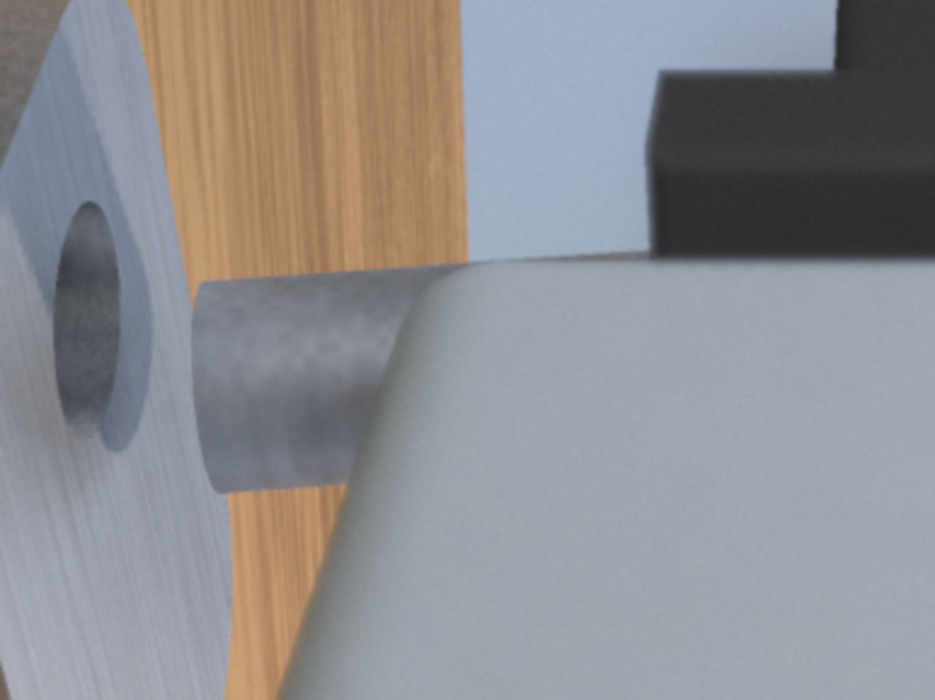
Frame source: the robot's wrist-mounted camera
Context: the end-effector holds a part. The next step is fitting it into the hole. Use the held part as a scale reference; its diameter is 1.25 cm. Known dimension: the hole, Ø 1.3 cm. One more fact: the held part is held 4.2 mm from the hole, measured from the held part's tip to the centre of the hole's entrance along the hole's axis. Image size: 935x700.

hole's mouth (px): (88, 321)
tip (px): (212, 387)
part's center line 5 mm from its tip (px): (299, 381)
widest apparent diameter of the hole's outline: 239 px
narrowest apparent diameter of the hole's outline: 66 px
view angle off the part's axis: 80°
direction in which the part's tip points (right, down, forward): [-1.00, 0.07, -0.07]
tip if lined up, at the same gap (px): (166, 323)
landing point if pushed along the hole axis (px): (139, 385)
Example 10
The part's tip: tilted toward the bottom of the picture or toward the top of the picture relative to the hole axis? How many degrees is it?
down, 6°
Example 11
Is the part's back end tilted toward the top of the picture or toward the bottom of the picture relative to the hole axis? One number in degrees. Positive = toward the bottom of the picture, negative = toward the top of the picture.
-6
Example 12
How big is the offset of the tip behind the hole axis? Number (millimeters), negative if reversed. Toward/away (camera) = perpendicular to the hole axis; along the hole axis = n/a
11.2
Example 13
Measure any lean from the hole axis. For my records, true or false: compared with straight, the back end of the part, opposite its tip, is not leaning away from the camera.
False
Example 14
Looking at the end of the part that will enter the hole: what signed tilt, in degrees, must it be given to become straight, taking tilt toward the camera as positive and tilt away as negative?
-3°
